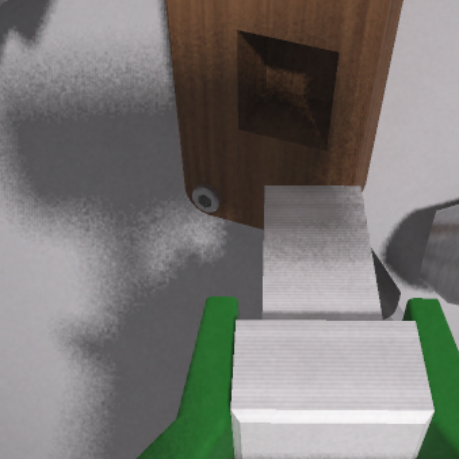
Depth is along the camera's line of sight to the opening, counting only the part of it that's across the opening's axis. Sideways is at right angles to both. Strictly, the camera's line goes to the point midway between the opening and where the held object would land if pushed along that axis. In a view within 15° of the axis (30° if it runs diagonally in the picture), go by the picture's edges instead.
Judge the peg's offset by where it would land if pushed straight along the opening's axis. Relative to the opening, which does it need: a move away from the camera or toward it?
toward
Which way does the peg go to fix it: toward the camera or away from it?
Toward the camera, 10.9 mm.
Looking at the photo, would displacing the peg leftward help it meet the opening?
Yes
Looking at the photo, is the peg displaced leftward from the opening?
No
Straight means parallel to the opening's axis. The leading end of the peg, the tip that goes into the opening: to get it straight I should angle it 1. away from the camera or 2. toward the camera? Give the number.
2
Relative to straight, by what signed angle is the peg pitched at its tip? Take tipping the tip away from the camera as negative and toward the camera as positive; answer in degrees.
-12°
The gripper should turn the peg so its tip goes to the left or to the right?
So the tip goes to the right.
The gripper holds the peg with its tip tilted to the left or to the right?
The tip is tilted to the left.
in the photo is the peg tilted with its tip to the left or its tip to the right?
left
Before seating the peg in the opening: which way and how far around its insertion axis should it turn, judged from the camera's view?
clockwise 3°
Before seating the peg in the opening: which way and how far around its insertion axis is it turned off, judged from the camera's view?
counterclockwise 3°
